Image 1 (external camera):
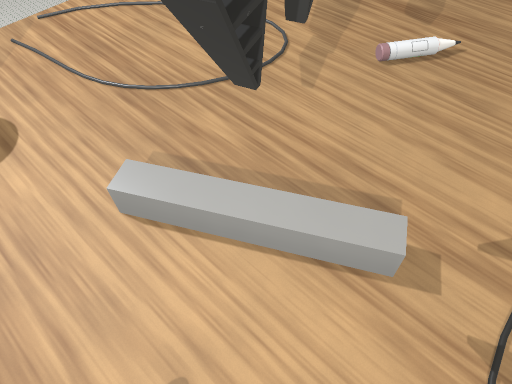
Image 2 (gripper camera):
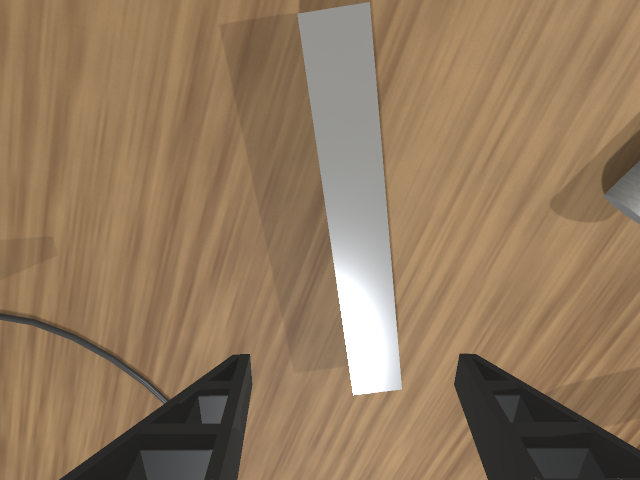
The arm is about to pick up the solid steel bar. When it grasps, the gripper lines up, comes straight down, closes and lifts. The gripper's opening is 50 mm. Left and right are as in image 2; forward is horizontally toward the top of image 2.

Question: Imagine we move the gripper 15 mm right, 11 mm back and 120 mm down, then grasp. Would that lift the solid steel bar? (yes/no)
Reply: yes
